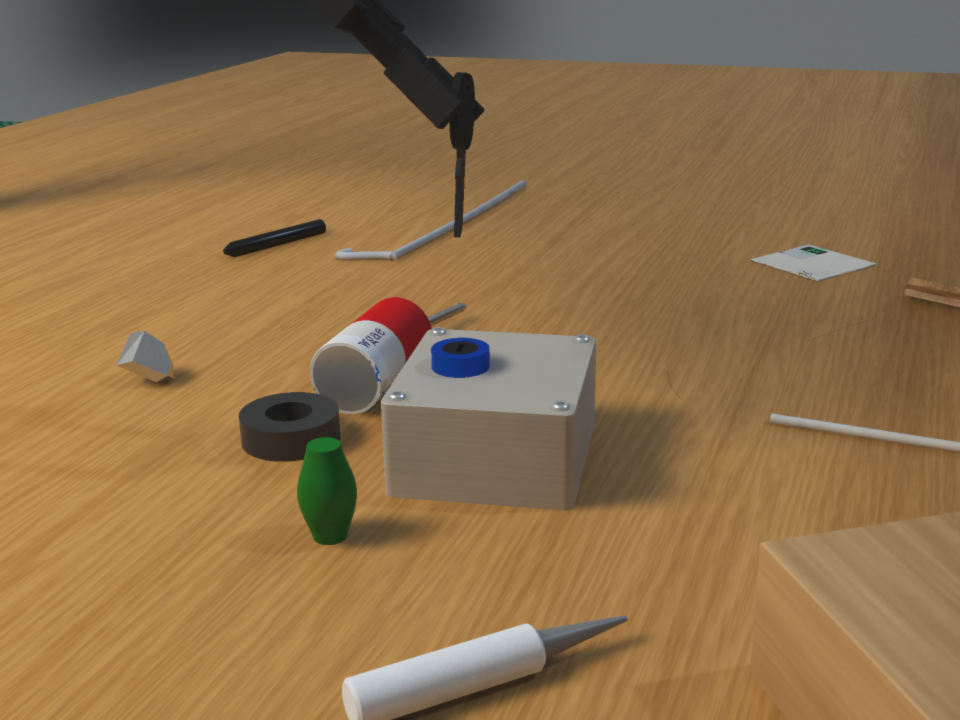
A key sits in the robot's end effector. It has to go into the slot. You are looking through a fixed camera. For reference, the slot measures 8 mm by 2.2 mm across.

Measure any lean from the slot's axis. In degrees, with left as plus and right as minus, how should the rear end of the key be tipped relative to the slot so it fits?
+4°

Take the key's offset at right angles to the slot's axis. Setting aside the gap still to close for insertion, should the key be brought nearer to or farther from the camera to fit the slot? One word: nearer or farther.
farther

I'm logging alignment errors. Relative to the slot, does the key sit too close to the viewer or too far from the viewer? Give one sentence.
It sits too close to the viewer.

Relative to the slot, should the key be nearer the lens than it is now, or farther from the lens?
Farther

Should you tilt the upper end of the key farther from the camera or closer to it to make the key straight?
closer

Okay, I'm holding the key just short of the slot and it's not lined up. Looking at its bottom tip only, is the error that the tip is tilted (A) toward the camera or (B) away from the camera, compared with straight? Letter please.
A
